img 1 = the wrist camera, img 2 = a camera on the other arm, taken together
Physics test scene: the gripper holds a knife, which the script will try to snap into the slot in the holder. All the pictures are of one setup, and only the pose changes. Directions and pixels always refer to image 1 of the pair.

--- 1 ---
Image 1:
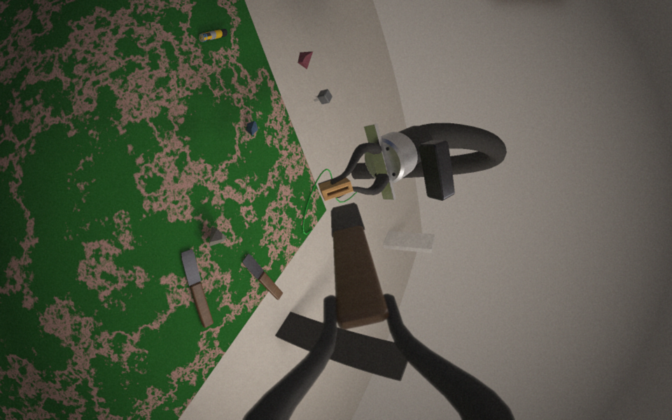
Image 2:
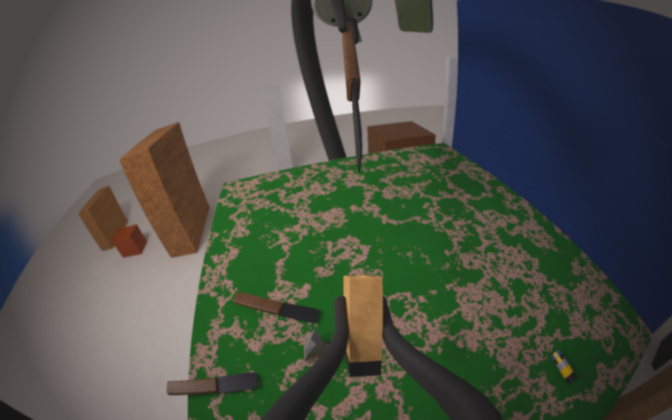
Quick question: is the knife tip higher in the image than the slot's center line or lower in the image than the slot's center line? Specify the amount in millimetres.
Higher, 0.6 mm
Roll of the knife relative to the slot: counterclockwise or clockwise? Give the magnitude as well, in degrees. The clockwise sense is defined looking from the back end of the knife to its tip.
Clockwise, 3°
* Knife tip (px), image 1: (343, 205)
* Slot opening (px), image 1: (337, 191)
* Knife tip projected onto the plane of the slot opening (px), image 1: (333, 190)

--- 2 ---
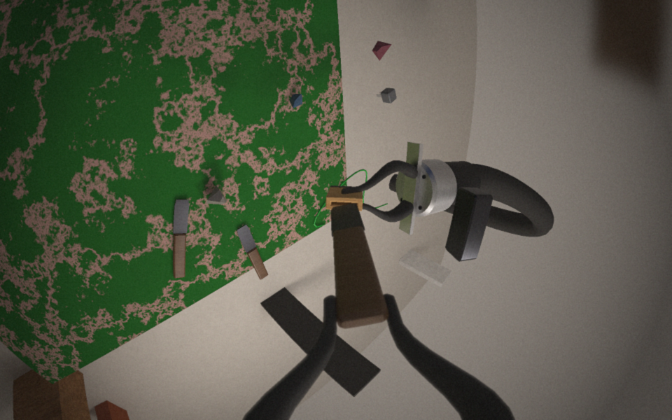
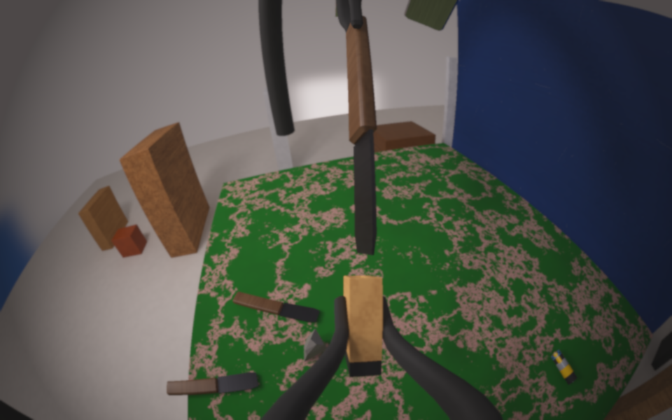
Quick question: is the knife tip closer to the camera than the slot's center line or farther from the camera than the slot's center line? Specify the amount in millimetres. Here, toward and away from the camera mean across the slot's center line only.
Closer, 2.0 mm
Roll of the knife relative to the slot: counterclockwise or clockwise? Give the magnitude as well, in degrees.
Counterclockwise, 12°
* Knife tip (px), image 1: (343, 205)
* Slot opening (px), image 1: (344, 204)
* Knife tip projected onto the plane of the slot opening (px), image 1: (344, 201)
